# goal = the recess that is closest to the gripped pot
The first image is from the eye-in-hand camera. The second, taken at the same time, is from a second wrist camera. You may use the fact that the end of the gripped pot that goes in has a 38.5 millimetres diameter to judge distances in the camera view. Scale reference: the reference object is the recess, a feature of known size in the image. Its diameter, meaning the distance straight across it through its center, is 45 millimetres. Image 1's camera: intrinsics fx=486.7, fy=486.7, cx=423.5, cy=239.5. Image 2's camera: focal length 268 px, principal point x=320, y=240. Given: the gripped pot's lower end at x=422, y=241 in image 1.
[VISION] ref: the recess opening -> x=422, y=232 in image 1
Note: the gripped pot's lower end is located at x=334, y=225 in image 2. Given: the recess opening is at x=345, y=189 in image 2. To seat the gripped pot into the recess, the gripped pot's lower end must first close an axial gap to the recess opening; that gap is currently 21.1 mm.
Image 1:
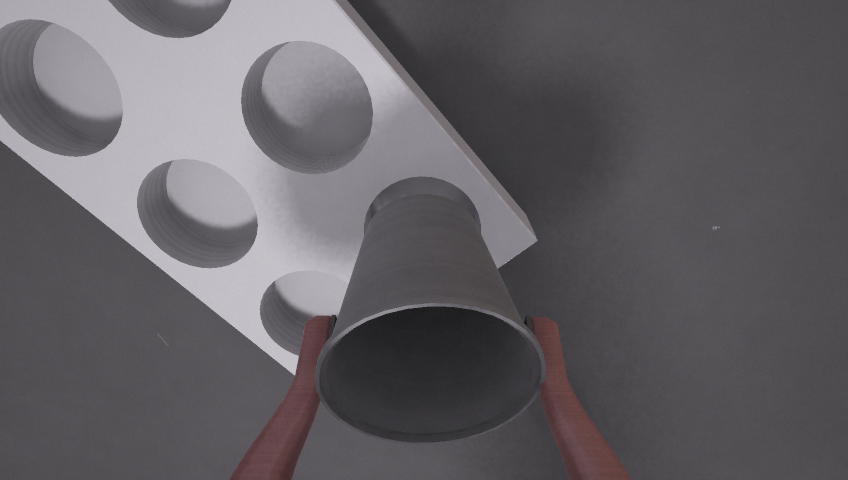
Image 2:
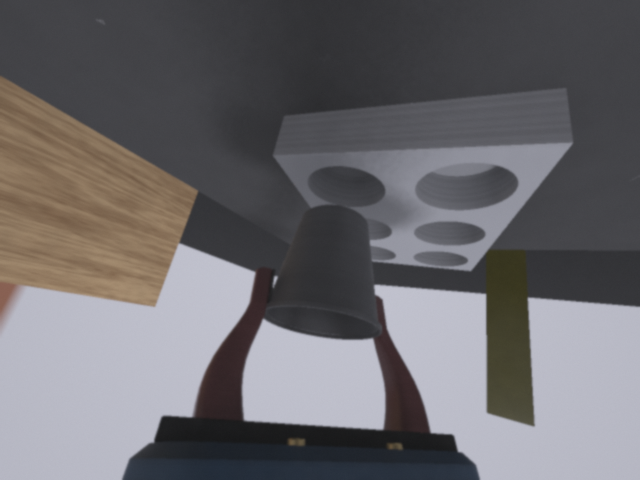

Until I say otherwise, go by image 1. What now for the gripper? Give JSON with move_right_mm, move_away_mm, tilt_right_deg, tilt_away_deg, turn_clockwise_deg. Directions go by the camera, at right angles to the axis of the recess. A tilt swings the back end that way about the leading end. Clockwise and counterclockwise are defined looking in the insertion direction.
{"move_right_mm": 0.0, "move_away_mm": 6.4, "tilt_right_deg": -3, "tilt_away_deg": -12, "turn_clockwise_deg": 0}
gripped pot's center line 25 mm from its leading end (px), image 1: x=425, y=294
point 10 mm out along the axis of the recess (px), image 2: x=342, y=204
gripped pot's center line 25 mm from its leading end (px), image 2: x=328, y=264
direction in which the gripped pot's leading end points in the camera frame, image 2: [0.15, -0.85, 0.50]
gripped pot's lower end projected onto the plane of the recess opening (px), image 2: x=340, y=193
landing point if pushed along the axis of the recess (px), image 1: x=422, y=217
